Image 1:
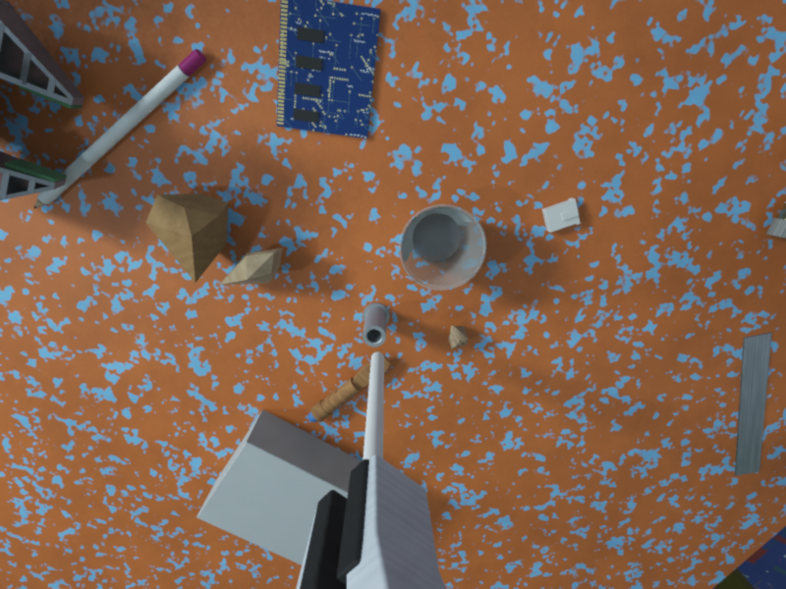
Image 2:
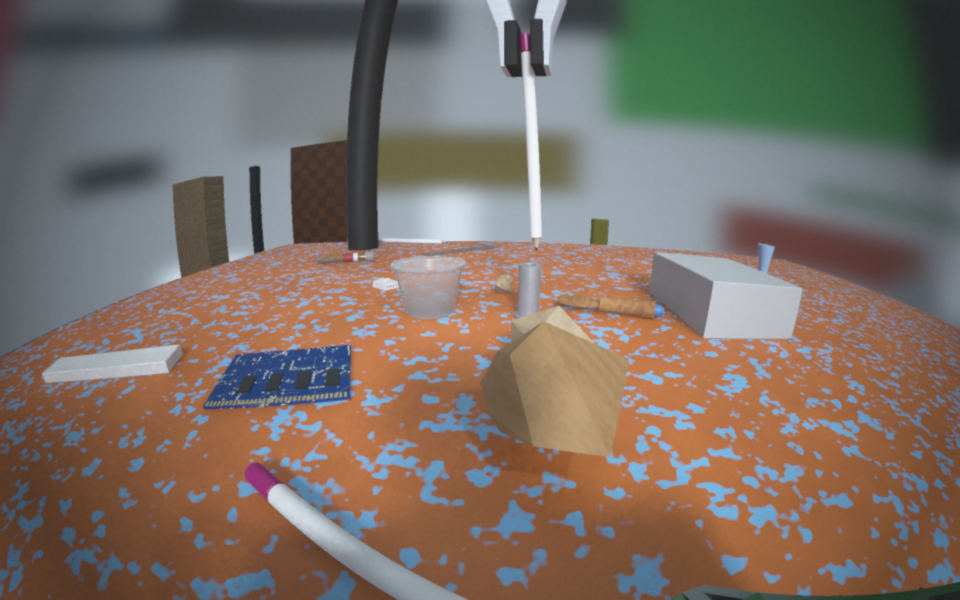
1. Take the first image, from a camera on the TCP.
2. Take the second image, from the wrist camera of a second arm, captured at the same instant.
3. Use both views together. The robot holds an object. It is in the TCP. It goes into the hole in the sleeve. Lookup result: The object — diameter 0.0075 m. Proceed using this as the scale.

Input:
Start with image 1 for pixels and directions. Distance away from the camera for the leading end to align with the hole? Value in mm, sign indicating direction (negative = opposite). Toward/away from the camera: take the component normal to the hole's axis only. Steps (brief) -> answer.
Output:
Image 1: leading end at [378, 351], hole at [374, 336]
Image 2: leading end at [536, 250], hole at [530, 264]
Let g be the gap along the axis, d the offset away from image 1's camera, and s the offset to the right in image 1
s ≈ 3.1 mm
In image 1 it looks 8.8 mm out along the axis: 0.43 g + 0.9 d - 0.01 s = 8.8
In image 2 it looks 9.2 mm out along the axis: 0.98 g + 0.09 d + 0.16 s = 9.2
Solving: g = 8.3 mm, d = 5.8 mm
Answer: -5.8
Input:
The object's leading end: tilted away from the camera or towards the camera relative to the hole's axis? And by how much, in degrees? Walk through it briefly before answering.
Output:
Leading end at [378, 351]
50 mm back along its center line: [376, 392]
If it were straight, that would be at [374, 398]
The difference has a component of 5.3 px towards the camera
At about 1.74 px/mm, that's 5.3 / 1.74 = 3.0 mm
Its back end leans asin(3.0 / 50) = 3° that way, so its leading end points away from the camera
Answer: Away, 3 degrees
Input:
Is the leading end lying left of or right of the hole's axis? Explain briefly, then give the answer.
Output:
Leading end at [378, 351], hole at [374, 336]
Gap along the axis ≈ 8.3 mm
Pushed straight in, it lands at [378, 345]
Its miss has a component of 5.0 px right
Scale that way ≈ 1.59 px/mm
Offset = 5.0 / 1.59 = 3.1 mm
Answer: Right
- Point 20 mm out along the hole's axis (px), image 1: [372, 351]
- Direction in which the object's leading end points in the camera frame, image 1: [-0.02, -0.27, 0.96]
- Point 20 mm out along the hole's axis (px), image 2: [531, 233]
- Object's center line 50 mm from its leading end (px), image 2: [533, 174]
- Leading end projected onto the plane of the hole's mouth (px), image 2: [535, 263]
